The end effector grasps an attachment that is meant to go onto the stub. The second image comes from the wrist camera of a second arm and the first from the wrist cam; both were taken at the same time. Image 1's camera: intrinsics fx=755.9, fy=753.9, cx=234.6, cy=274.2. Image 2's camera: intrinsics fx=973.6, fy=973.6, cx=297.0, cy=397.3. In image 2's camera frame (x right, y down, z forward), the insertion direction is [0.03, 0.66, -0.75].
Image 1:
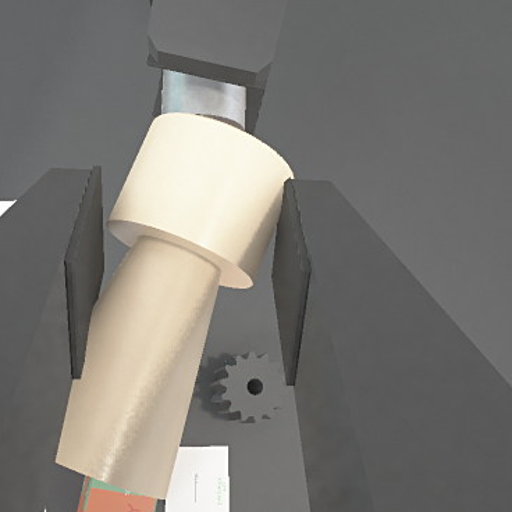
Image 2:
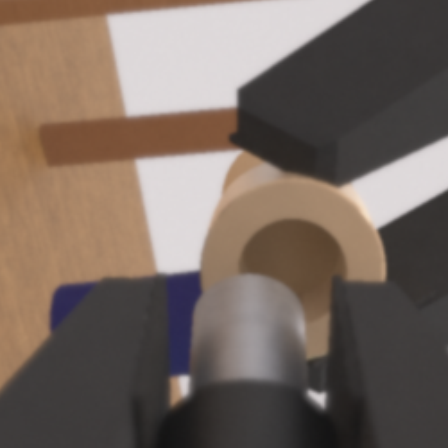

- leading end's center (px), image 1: [223, 153]
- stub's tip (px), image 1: [202, 130]
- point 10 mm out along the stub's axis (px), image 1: [200, 193]
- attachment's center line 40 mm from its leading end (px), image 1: [112, 412]
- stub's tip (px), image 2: [249, 320]
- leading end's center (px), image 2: [292, 273]
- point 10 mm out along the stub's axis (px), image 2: [249, 271]
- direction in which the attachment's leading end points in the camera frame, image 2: [0.02, 0.37, -0.93]
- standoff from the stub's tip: 5.3 mm
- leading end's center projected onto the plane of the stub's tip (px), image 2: [293, 299]
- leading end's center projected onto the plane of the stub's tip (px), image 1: [224, 118]
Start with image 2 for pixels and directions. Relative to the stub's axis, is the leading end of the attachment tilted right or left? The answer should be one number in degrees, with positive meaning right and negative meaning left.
-1
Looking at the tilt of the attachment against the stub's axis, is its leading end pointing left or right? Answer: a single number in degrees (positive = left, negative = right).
1
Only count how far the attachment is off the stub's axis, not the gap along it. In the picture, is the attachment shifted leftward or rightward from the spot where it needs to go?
It's shifted rightward.
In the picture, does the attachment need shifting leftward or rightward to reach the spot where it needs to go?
It needs shifting leftward.
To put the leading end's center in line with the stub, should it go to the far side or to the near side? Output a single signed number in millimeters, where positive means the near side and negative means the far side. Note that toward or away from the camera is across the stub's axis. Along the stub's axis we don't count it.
-2.8
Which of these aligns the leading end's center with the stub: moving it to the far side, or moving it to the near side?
far side
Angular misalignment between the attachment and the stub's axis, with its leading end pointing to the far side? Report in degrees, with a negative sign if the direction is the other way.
-20
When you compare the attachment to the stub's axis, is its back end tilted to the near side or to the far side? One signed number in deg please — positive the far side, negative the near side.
20
